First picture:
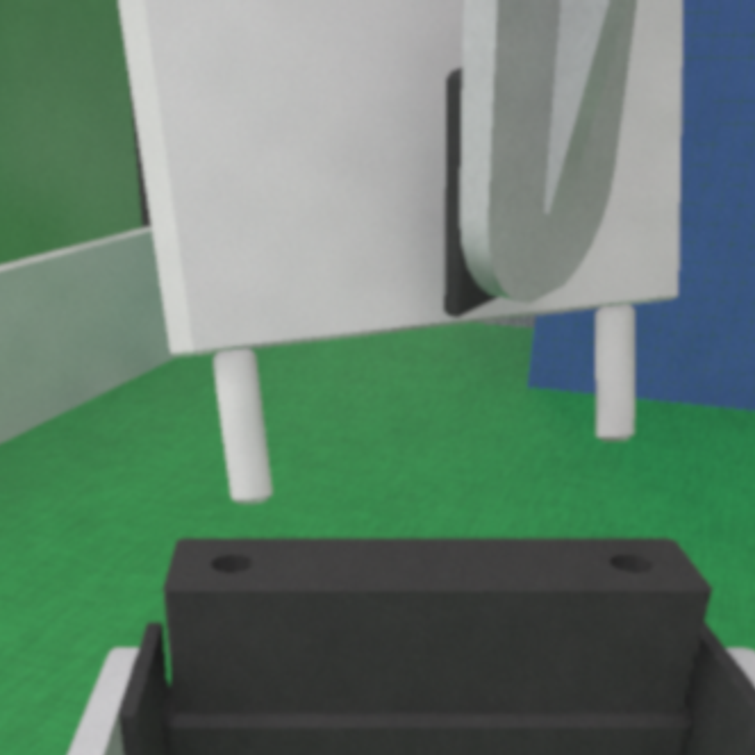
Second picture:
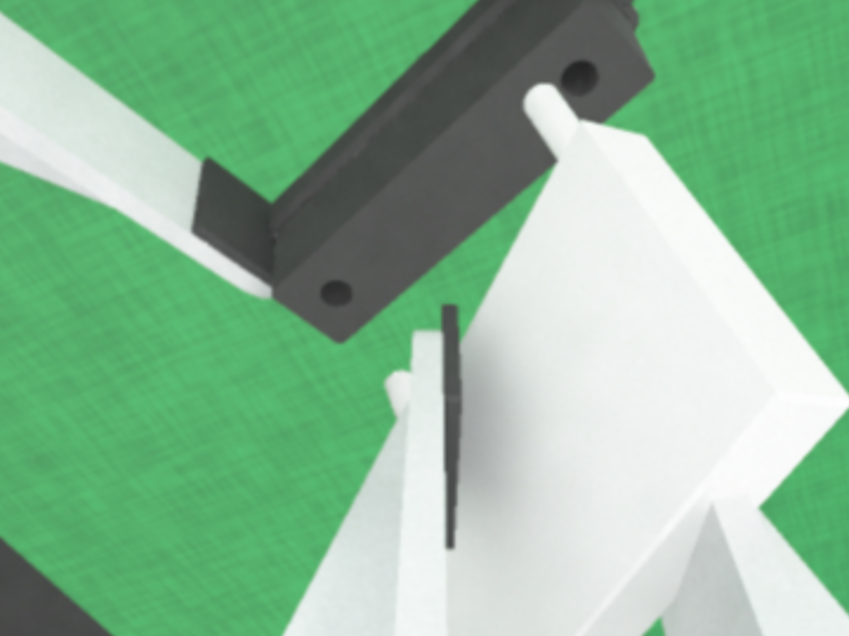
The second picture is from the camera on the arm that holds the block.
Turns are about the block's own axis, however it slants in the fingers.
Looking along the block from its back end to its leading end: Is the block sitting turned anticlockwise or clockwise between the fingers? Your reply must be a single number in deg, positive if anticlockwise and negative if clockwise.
-22

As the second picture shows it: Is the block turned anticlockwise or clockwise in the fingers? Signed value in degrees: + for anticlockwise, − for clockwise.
-22

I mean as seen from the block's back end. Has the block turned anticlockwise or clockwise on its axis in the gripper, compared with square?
clockwise
